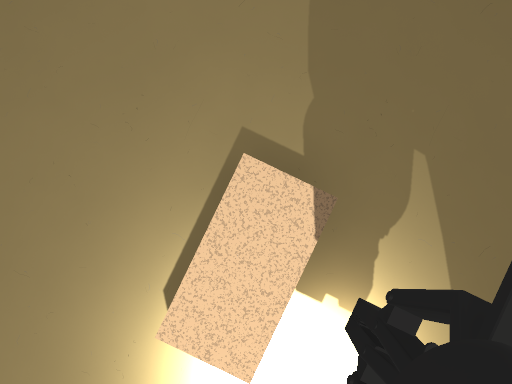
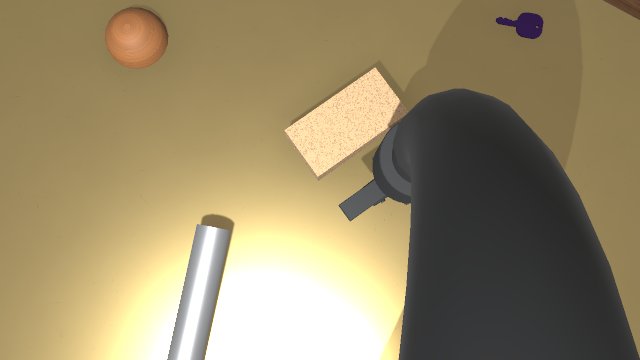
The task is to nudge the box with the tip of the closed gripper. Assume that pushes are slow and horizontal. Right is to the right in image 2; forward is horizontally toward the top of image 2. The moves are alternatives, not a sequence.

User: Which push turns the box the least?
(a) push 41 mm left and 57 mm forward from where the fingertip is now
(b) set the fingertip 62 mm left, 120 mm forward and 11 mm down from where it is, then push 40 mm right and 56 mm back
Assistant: (a)

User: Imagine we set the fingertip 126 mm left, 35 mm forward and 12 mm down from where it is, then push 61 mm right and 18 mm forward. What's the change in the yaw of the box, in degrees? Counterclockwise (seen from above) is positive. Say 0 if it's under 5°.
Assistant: 0

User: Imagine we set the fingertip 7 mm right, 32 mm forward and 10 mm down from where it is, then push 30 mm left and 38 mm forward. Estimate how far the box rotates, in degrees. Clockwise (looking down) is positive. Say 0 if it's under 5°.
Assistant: -17

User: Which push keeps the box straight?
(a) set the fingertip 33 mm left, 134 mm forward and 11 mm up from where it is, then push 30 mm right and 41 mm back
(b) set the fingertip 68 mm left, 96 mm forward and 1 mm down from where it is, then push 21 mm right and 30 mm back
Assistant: (b)

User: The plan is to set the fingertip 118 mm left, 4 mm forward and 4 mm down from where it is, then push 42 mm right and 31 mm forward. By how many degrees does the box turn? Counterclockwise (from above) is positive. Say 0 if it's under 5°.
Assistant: 0

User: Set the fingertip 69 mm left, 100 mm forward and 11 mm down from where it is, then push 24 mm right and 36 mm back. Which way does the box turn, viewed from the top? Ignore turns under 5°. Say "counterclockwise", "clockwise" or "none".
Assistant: none

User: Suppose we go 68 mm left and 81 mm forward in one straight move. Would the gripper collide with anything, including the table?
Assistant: Yes

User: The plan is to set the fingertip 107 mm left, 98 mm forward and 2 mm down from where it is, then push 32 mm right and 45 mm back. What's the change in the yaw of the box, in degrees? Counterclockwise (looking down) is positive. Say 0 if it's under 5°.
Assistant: 16

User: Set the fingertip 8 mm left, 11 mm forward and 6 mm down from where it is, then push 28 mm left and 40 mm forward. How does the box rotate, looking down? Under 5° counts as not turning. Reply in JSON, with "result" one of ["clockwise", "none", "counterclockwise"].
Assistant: {"result": "none"}

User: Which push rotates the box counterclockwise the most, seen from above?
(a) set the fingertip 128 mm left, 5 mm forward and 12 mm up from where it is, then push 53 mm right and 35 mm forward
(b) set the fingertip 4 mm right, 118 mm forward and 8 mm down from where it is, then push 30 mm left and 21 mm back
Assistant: (b)

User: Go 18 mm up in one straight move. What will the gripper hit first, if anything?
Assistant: Nothing

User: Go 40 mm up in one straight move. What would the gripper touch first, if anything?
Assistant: Nothing
